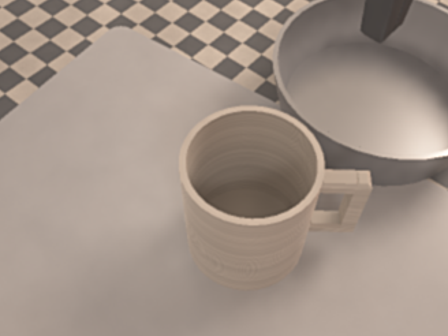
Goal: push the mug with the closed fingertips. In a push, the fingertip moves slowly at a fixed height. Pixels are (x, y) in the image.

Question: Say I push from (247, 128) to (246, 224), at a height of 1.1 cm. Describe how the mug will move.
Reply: It slides, and turns counterclockwise by about 35° (seen from above).
